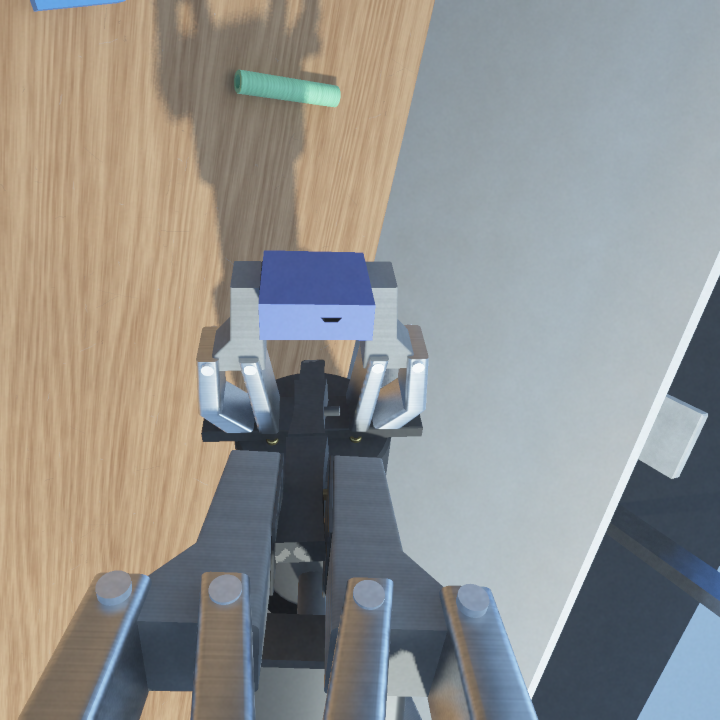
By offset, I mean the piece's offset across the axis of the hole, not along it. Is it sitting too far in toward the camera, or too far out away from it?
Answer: Too far in toward the camera
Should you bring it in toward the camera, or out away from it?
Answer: Out away from it
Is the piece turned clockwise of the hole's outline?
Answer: No.
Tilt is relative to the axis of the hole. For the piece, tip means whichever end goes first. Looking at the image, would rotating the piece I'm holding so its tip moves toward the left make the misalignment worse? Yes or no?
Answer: No
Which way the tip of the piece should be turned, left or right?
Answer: It should be turned to the left.
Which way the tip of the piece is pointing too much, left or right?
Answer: It points too much to the right.
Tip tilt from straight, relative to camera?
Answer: 4° away from the camera.
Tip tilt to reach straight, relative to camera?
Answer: 4° toward the camera.
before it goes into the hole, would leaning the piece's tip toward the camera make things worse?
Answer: no
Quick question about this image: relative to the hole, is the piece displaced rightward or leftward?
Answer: It's displaced leftward.
